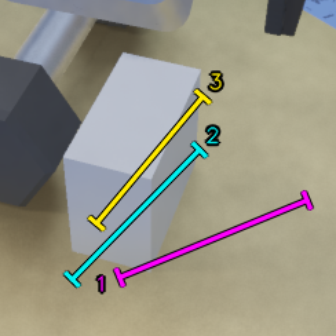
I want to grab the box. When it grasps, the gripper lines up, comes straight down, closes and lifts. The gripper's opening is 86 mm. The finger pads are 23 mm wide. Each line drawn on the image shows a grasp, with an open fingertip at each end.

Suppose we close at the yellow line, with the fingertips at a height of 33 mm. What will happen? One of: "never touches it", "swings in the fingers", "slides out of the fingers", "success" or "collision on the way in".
success
